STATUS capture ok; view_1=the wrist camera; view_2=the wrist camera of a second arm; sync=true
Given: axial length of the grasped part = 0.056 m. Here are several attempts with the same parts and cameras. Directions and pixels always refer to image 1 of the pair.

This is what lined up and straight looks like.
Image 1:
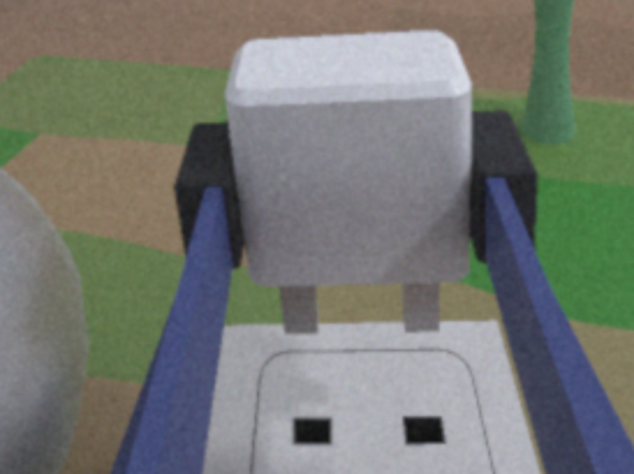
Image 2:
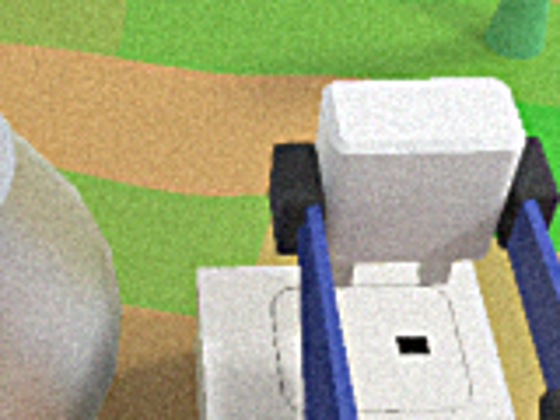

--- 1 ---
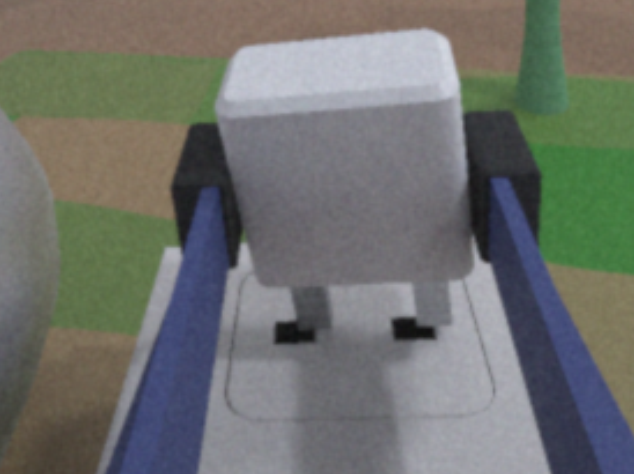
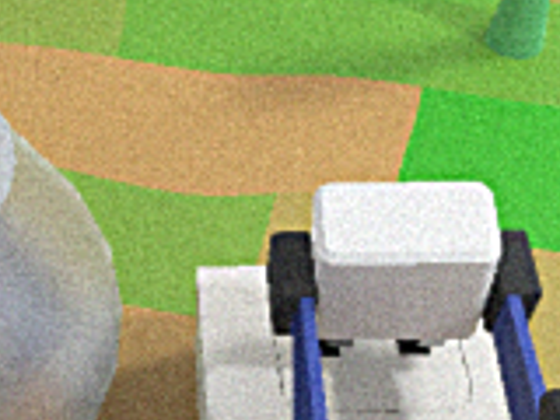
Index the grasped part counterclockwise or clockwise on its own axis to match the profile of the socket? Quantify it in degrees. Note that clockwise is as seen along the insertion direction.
4° counterclockwise
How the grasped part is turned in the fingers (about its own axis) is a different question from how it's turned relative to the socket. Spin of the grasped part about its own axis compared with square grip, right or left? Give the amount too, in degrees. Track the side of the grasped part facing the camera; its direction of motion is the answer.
3° left
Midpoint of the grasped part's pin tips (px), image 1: (374, 320)

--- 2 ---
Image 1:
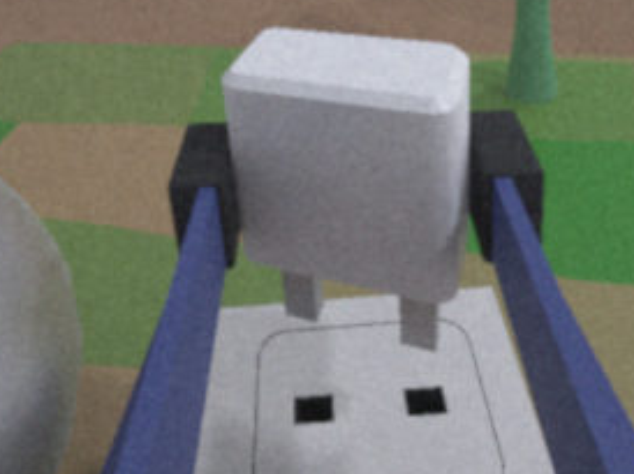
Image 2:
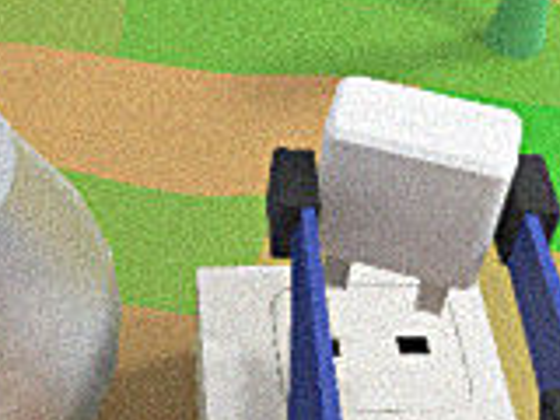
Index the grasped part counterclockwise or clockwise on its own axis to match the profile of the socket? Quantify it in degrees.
20° counterclockwise
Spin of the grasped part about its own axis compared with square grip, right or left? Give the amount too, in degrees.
18° left
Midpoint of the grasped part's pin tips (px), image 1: (361, 326)

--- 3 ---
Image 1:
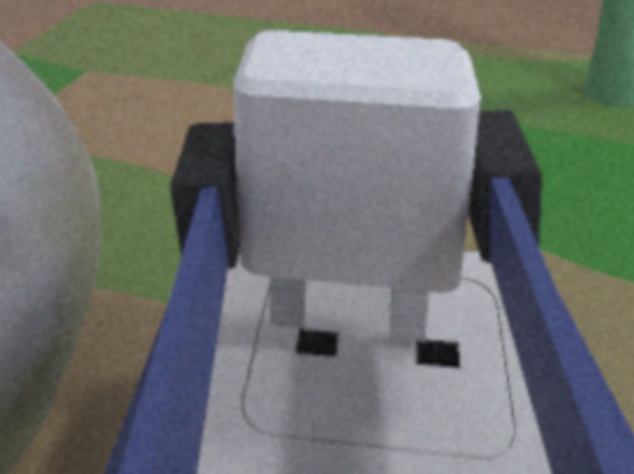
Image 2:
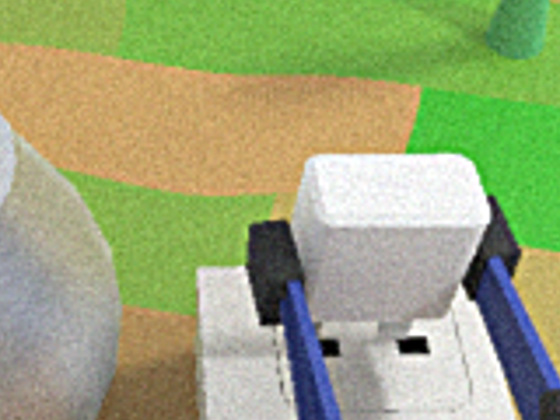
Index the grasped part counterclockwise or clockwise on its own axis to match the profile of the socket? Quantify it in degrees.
2° clockwise
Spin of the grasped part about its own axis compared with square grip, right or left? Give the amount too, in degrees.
4° left
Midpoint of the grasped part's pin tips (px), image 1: (346, 325)

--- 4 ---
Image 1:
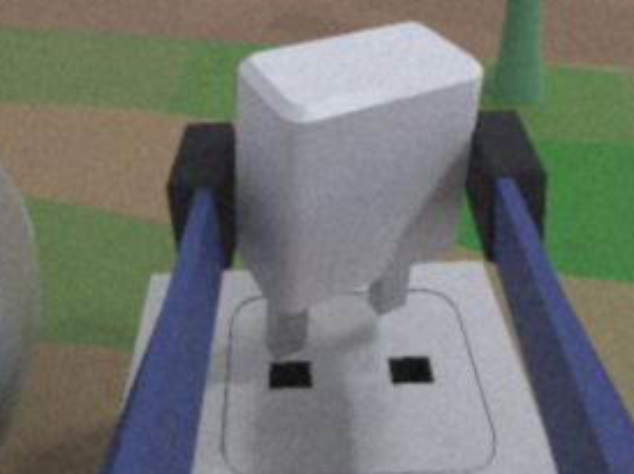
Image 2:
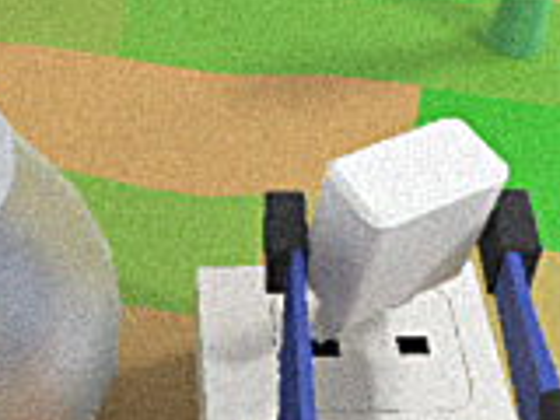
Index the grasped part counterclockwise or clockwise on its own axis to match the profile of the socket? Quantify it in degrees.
27° clockwise
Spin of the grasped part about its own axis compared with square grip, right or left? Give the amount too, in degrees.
31° right
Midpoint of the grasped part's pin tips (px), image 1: (337, 325)

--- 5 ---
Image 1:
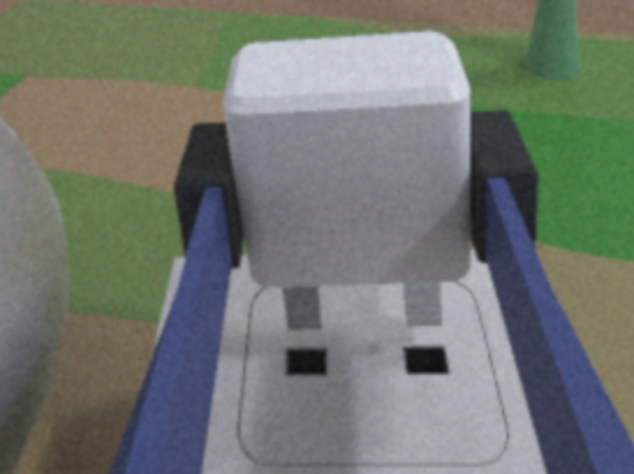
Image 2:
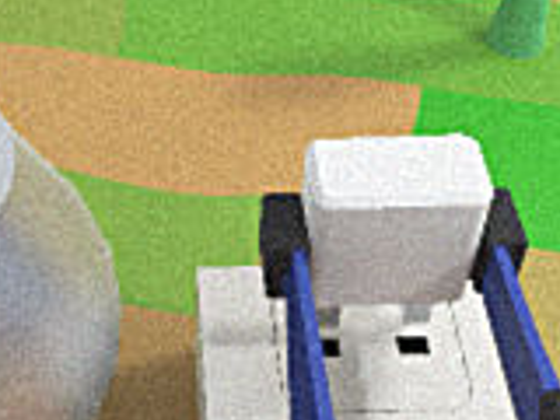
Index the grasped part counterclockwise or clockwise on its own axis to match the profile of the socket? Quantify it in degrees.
0°
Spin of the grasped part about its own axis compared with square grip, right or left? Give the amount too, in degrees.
0°
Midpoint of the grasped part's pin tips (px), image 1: (363, 320)
